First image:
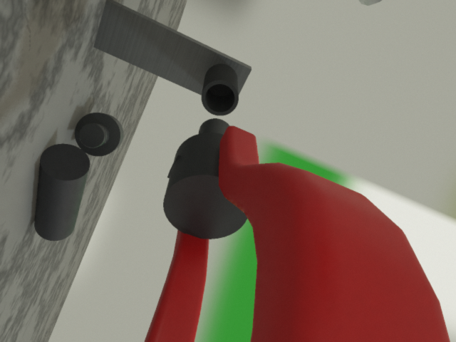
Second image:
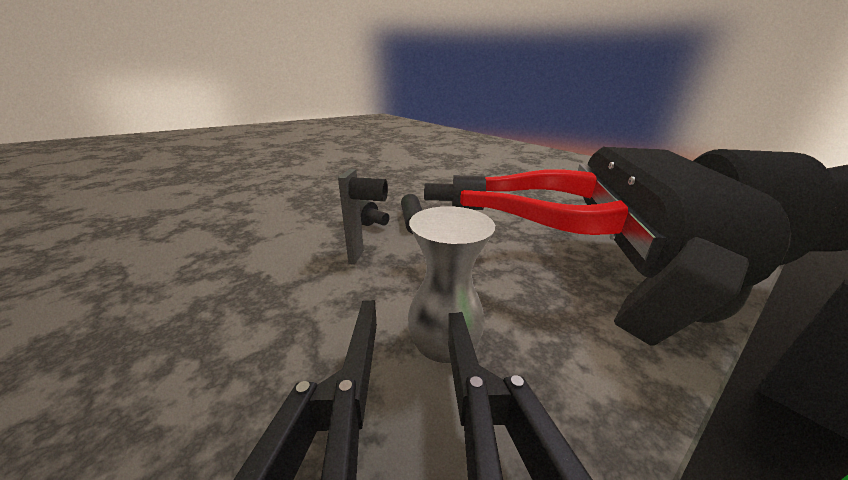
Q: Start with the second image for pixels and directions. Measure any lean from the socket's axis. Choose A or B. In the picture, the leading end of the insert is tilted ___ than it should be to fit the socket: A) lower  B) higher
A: A
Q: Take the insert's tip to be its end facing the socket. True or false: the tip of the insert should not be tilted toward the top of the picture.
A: False
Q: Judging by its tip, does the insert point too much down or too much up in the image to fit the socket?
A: down
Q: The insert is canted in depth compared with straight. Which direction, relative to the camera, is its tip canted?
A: Toward the camera
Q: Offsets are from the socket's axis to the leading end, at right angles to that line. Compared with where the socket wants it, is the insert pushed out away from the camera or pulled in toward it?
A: Pushed out
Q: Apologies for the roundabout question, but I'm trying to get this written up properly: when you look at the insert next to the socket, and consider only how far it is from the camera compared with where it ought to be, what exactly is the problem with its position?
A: It's too far from the camera
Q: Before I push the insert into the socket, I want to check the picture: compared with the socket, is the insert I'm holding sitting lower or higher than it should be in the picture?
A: higher
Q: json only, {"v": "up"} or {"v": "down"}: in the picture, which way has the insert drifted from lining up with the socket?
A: {"v": "up"}
